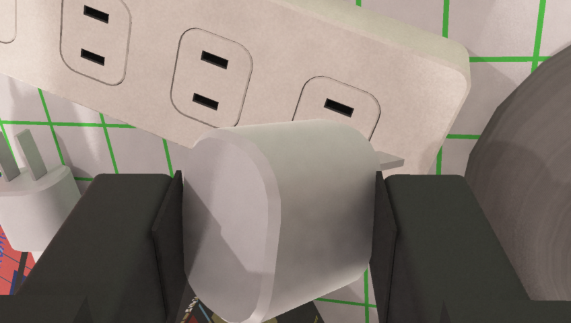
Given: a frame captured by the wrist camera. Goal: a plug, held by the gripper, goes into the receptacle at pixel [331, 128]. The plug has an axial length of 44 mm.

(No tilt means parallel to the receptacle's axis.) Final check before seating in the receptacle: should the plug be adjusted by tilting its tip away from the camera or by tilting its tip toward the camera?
It should be adjusted by tilting its tip 7° toward the camera.
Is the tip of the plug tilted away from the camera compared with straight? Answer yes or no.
yes
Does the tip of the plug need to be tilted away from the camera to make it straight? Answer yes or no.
no
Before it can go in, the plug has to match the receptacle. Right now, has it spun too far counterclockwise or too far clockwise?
counterclockwise
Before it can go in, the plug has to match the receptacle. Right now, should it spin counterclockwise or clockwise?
clockwise
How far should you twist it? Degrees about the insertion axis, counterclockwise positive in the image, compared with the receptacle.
-17
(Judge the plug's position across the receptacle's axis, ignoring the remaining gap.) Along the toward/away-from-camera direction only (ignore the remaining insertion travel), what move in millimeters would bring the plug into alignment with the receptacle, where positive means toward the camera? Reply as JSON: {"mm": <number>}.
{"mm": -5}
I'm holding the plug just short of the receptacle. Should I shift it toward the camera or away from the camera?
I should shift it away from the camera.
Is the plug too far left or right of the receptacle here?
right
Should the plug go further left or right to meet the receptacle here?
left
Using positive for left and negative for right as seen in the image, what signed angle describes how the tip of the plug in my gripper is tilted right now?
-33°
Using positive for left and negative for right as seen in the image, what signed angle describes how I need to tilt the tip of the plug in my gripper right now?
33°
